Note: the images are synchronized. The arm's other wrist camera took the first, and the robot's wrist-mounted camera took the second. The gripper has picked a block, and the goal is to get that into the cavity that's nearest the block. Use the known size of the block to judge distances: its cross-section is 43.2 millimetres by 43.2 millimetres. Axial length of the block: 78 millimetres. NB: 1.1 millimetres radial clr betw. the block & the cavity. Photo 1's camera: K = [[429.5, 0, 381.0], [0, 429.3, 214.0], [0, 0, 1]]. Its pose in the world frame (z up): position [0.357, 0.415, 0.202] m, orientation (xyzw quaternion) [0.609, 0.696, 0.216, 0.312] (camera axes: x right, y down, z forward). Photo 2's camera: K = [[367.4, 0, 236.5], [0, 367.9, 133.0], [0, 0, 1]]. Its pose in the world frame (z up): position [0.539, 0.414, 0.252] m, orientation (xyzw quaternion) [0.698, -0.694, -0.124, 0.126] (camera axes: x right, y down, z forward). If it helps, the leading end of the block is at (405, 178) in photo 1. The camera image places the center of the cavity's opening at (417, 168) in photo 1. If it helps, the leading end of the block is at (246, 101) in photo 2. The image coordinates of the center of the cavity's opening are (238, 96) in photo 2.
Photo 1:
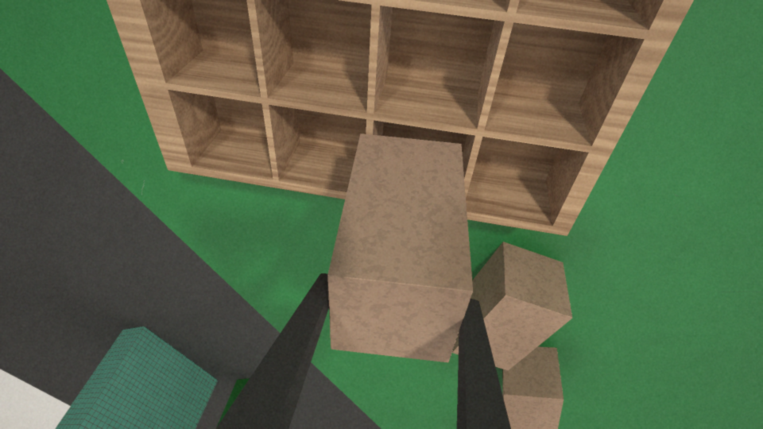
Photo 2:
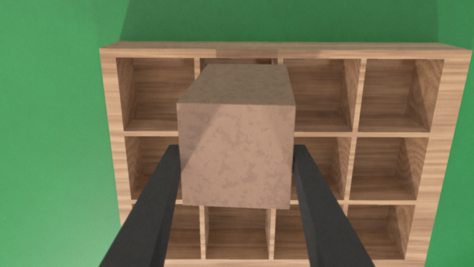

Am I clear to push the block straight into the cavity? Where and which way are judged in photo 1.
No. Swing the block's back end 5° left, pivoting on its tip. Shift the block 4.6 mm right. Then guide it straight in.
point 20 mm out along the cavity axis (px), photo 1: (412, 195)
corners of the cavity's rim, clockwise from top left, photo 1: (373, 120), (475, 135), (456, 210), (369, 196)
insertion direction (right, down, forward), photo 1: [0.17, -0.68, 0.71]
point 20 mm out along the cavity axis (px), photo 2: (238, 105)
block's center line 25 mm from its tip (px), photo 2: (243, 115)
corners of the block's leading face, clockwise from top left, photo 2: (208, 63), (285, 64), (282, 137), (210, 135)
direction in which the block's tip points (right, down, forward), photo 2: [0.08, -0.36, 0.93]
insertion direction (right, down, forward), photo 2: [0.00, -0.35, 0.94]
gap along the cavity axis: 9.4 mm
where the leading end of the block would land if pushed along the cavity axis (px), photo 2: (246, 97)
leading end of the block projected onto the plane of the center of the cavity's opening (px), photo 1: (408, 165)
